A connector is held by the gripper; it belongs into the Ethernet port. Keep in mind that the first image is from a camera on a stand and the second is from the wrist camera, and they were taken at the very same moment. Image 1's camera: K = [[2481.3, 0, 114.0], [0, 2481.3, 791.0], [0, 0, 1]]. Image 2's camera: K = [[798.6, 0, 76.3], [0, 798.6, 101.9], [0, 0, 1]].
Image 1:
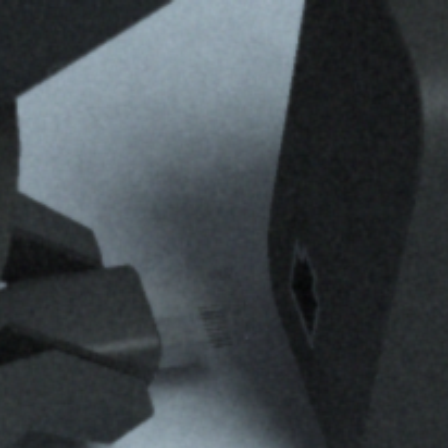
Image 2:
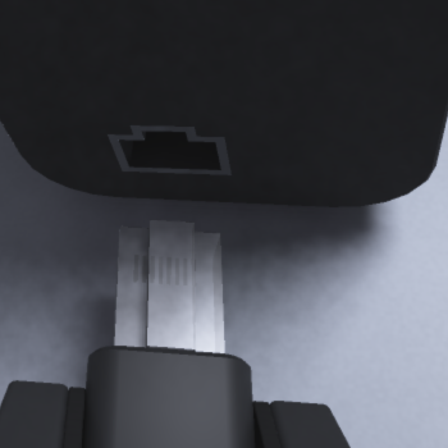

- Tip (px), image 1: [234, 311]
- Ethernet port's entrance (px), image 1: [304, 294]
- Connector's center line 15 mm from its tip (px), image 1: [141, 325]
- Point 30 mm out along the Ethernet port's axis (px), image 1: [112, 313]
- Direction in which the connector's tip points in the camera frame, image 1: [0.94, -0.19, 0.28]
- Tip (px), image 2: [167, 241]
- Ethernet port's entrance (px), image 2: [170, 154]
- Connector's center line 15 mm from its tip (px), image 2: [166, 367]
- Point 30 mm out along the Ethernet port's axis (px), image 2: [138, 401]
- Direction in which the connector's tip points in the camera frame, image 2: [0.08, -0.81, 0.59]
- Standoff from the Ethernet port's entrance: 11 mm
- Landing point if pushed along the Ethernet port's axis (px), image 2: [177, 160]
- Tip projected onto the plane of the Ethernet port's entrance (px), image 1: [304, 305]
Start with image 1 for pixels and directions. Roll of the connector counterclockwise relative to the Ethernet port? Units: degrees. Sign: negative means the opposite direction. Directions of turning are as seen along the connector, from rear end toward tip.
-13.9
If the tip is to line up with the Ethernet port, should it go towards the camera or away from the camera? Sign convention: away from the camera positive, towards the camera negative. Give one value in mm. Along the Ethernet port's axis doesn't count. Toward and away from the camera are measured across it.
-1
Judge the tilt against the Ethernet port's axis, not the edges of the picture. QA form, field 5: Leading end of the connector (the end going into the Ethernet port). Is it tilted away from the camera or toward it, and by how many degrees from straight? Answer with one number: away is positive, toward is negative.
6.1°
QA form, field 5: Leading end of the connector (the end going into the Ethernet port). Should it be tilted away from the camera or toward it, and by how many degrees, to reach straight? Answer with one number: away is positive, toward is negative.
-6.1°
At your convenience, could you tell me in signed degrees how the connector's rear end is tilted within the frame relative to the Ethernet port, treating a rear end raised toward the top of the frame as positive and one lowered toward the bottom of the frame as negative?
-2.8°
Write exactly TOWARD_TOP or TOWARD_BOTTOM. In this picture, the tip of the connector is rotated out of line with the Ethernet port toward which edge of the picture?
TOWARD_TOP
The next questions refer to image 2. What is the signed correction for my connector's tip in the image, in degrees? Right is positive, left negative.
5.8°
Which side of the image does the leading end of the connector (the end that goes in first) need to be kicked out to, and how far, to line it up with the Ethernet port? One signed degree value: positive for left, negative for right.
-5.8°
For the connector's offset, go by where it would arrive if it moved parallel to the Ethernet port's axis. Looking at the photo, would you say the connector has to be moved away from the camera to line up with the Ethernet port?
No
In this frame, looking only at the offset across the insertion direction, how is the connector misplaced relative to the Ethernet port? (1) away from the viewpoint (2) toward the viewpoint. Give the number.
1
